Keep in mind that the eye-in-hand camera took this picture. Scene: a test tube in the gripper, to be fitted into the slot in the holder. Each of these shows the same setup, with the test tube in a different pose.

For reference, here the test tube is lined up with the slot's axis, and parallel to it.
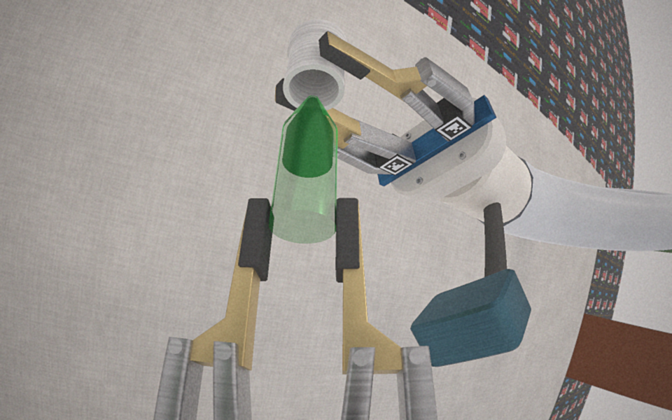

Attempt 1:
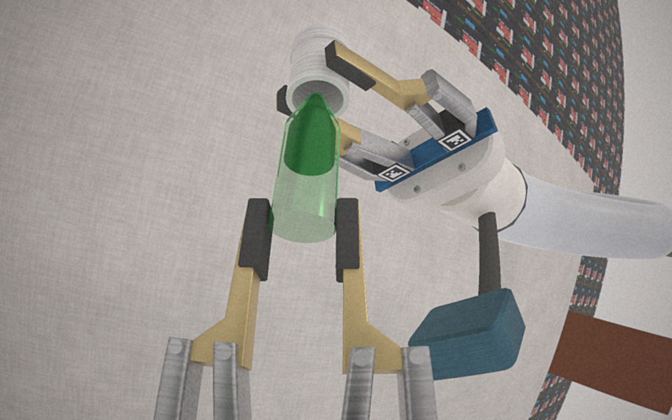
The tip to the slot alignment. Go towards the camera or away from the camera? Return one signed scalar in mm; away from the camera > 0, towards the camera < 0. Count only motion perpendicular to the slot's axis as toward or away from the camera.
2.4
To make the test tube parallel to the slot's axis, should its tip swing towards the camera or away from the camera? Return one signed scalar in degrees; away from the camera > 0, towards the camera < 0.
0
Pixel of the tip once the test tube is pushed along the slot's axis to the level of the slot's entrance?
(316, 96)

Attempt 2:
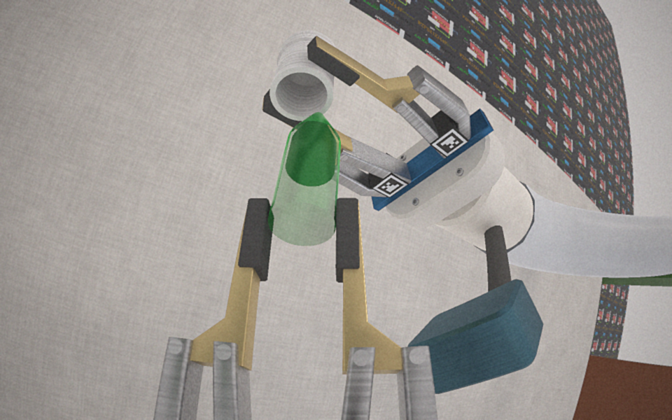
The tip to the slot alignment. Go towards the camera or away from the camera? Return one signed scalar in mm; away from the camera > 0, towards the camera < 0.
-10.7
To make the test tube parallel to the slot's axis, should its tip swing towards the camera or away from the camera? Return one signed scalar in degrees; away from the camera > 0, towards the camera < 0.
-1
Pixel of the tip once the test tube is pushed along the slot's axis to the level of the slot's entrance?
(318, 116)

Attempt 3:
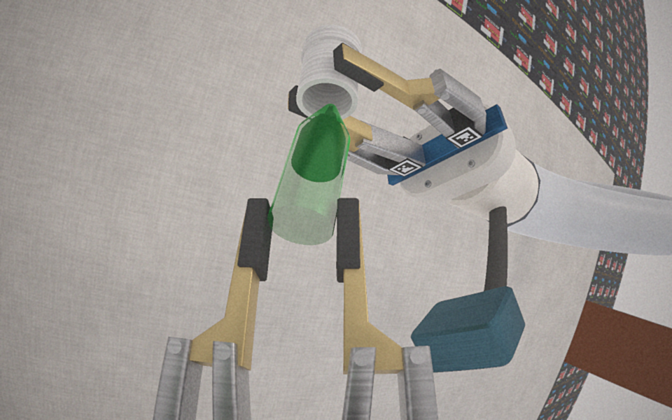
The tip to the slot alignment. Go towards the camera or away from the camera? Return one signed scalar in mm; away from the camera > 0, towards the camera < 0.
0.2
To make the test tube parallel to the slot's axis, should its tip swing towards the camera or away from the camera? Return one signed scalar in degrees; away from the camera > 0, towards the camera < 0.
-9
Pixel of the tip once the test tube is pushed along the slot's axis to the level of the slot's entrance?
(331, 101)

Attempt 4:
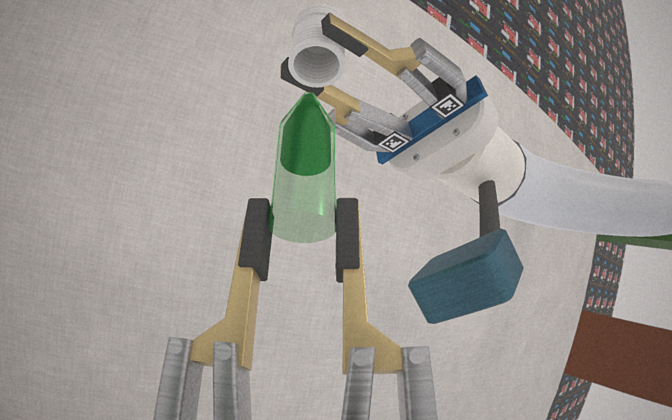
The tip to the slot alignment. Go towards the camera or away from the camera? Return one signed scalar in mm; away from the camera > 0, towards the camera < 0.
1.9
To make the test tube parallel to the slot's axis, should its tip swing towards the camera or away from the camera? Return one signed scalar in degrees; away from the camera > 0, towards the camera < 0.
2
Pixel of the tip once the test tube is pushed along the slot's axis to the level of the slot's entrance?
(312, 62)

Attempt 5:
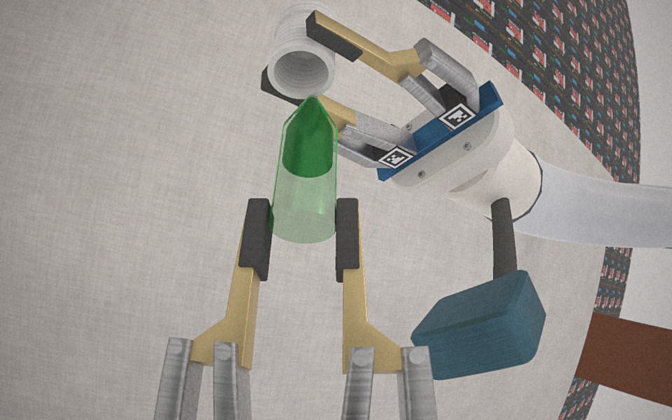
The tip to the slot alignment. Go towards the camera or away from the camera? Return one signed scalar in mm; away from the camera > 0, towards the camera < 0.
-13.9
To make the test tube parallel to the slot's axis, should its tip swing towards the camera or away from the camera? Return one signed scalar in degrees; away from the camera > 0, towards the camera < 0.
0
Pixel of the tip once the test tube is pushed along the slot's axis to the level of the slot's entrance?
(312, 99)

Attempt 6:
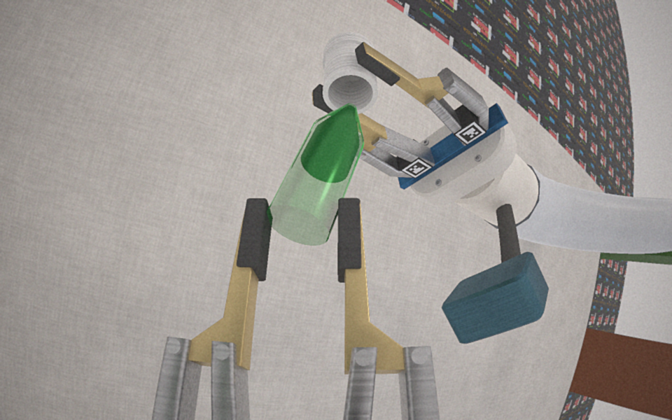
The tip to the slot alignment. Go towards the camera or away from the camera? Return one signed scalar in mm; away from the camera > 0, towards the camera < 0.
9.5
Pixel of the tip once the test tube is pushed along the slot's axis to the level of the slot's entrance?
(350, 78)

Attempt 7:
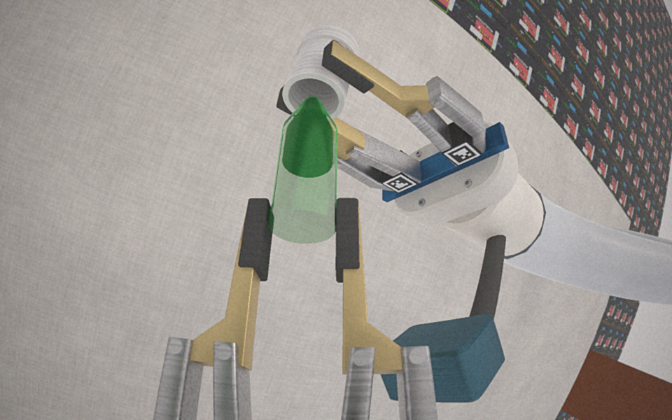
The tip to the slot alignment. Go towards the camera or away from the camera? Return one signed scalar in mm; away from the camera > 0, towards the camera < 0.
-0.1
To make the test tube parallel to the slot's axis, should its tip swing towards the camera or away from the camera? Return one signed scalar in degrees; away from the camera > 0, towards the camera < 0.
-3
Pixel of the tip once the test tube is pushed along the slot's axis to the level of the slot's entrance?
(313, 99)
